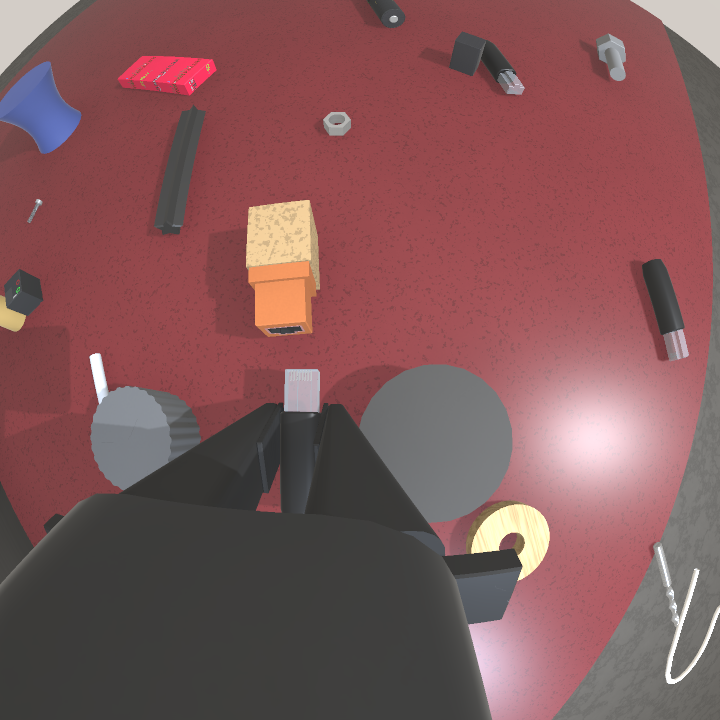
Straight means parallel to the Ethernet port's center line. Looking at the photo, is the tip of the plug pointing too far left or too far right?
It's pointing too far right.
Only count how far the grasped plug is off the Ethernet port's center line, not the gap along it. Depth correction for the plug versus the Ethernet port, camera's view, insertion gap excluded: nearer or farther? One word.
farther
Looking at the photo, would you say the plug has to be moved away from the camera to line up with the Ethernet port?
Yes
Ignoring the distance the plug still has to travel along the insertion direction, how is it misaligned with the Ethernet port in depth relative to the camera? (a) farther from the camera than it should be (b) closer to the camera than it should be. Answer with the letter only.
b
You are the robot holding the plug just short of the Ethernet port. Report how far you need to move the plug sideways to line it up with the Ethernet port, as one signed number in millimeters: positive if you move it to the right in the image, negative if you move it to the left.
-5.9 mm
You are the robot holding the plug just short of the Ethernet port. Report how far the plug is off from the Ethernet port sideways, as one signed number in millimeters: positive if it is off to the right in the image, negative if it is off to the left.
+5.9 mm
